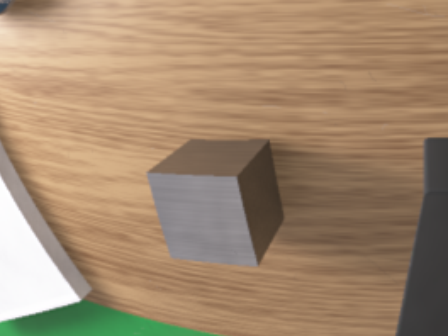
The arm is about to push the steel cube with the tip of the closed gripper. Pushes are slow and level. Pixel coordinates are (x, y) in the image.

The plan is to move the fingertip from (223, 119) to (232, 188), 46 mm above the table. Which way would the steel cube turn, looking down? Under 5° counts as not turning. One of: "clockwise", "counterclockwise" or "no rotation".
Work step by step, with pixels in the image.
In the image, it goes mostly down.
The center of mass is at (219, 198). Projected to the push's height, it's at (205, 215).
The push's line passes right of the center of mass.
Pushing down, right of the center of mass, turns it clockwise.
Answer: clockwise
